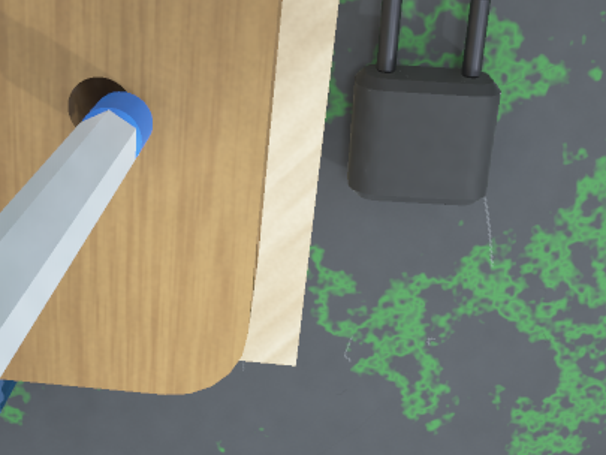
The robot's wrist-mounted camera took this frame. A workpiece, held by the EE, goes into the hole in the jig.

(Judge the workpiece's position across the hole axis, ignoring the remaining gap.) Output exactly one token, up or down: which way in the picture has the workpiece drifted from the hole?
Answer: down

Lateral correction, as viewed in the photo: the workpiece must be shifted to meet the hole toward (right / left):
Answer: Left
